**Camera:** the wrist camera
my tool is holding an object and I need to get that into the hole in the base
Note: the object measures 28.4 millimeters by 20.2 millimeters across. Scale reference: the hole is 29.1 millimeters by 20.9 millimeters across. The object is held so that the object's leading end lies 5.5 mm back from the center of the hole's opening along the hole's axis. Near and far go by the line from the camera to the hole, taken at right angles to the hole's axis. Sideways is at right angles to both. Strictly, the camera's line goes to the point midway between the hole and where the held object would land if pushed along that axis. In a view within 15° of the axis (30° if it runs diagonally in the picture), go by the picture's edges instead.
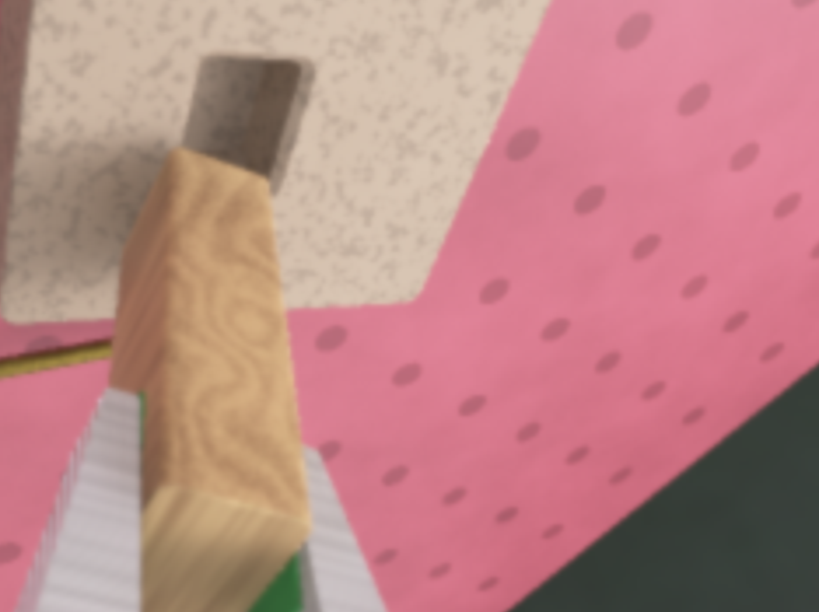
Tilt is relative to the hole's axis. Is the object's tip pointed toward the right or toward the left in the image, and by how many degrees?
Toward the right, 15°

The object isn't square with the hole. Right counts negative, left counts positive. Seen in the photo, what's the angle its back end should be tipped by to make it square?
-15°

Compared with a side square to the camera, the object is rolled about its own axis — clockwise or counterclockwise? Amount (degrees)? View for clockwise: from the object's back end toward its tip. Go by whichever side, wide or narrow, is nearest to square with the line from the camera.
23° clockwise

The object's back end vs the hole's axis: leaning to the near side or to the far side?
near side

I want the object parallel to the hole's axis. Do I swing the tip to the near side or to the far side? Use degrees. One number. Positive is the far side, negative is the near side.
-10

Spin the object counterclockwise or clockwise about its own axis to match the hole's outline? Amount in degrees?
11° counterclockwise

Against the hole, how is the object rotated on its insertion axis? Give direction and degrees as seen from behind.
Clockwise 11°

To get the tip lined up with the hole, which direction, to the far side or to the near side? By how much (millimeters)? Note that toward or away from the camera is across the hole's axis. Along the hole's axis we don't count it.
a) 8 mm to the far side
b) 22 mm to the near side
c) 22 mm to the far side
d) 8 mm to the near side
d

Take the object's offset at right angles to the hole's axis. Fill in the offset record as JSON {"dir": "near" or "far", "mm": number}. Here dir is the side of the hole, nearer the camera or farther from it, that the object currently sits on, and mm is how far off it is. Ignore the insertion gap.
{"dir": "far", "mm": 8}

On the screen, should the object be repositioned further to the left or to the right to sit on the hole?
It should be repositioned further to the right.
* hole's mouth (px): (239, 132)
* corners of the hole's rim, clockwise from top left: (204, 59), (309, 65), (270, 195), (173, 196)
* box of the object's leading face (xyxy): [118, 143, 272, 288]
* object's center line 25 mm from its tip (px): (193, 304)
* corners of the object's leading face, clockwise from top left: (172, 143), (272, 179), (212, 288), (118, 257)
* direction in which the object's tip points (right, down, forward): [0.00, -0.59, 0.81]
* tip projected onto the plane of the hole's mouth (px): (185, 203)
